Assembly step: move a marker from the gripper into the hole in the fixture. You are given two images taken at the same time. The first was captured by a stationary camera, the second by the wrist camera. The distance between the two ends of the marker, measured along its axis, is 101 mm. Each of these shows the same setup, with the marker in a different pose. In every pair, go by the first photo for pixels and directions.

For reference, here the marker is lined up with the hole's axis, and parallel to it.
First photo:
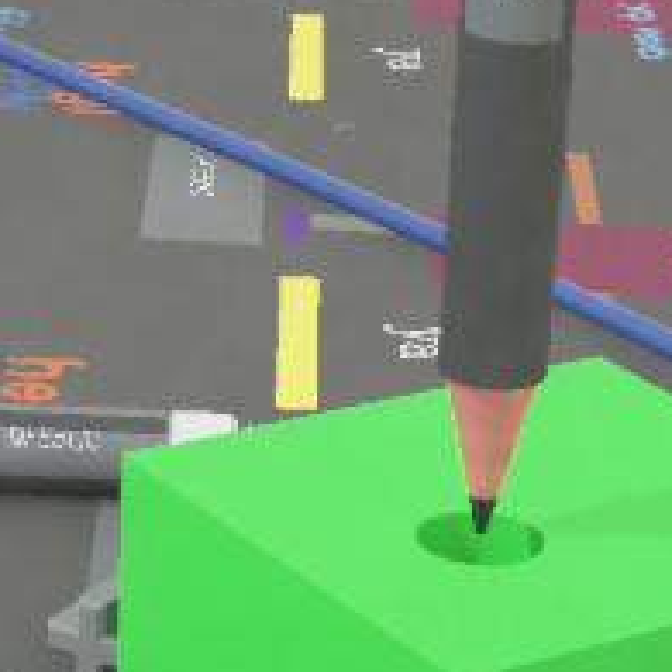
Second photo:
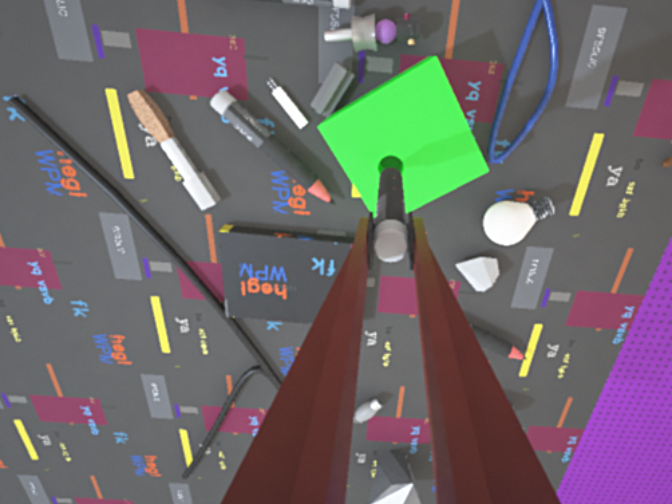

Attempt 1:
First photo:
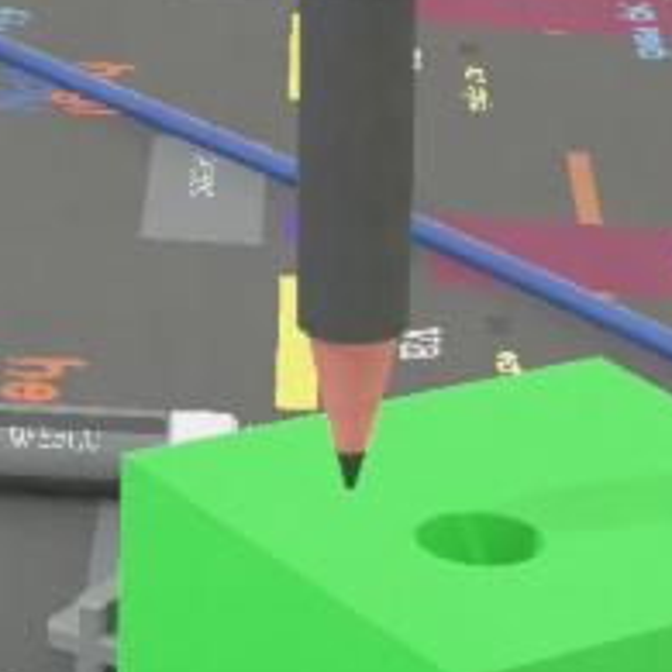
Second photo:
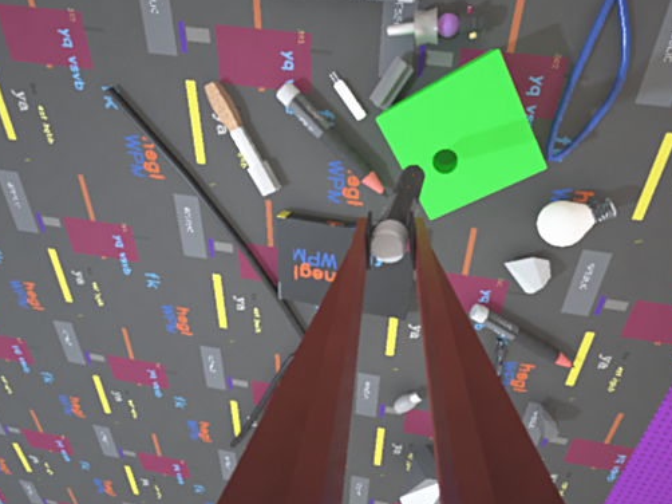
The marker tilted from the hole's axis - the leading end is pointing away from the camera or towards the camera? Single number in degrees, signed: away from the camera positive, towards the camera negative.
2
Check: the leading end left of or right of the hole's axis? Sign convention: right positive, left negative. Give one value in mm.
-16
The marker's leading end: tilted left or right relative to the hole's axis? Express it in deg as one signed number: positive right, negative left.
2
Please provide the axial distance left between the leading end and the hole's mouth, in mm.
7

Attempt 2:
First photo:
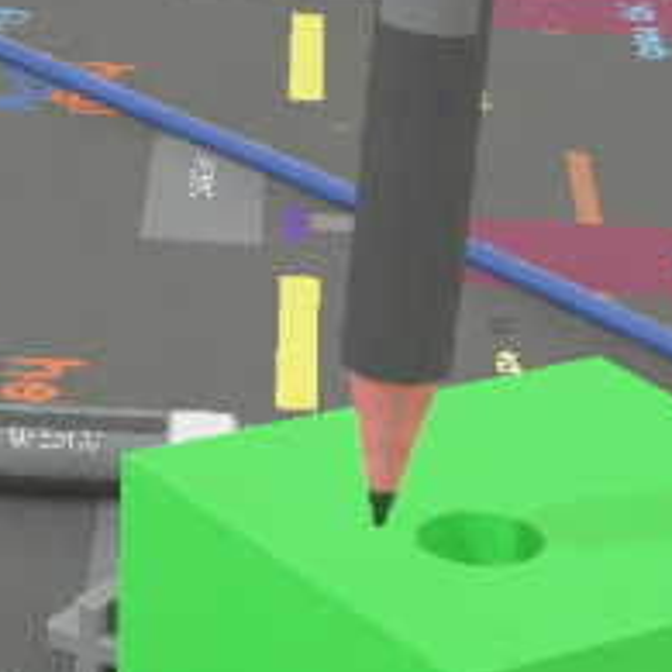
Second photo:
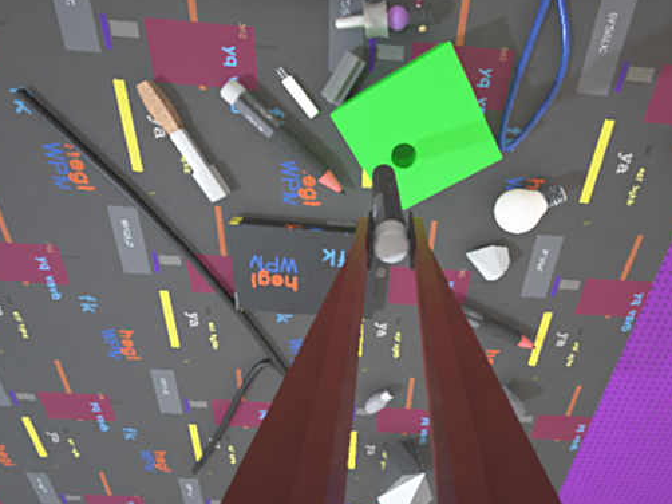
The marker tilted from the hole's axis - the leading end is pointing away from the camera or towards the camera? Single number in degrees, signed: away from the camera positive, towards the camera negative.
1
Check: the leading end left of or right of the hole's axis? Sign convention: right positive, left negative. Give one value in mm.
-12
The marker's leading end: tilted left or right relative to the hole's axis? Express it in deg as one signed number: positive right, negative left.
-3
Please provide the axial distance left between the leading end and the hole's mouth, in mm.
3

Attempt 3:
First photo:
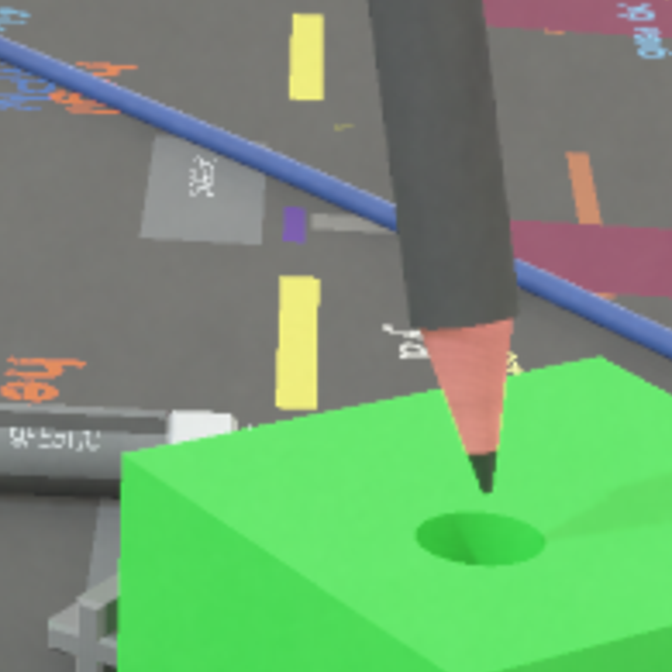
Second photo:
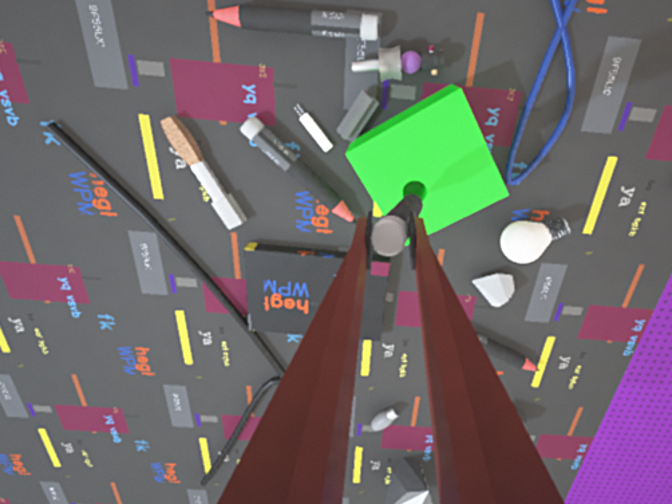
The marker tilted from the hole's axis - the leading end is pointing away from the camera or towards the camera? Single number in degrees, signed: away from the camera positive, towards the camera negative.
-11
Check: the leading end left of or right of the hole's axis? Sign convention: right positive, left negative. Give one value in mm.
0
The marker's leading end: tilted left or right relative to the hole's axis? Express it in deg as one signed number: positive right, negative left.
11
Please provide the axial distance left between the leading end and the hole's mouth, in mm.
7

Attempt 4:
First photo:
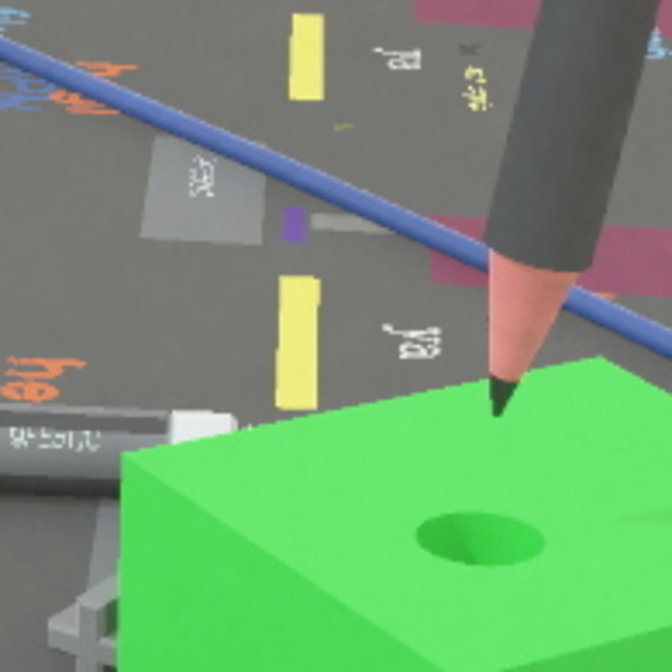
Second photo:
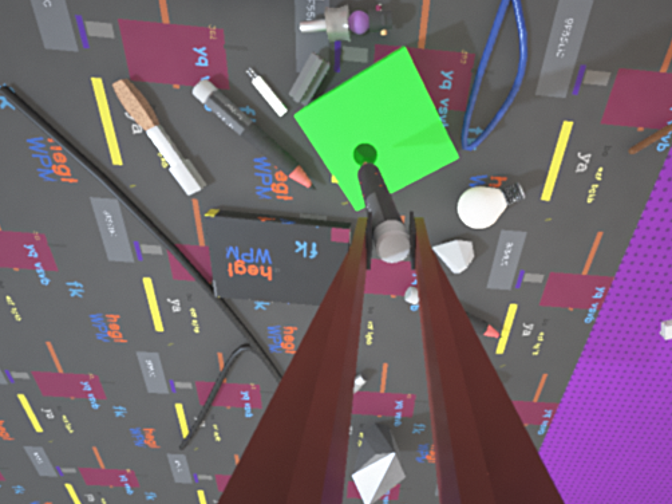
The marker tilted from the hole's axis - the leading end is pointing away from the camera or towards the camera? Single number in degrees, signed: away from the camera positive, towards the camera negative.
-1
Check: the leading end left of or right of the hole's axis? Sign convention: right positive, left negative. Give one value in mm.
1
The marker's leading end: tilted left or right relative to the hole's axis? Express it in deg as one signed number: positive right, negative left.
-9
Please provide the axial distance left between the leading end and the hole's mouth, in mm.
16
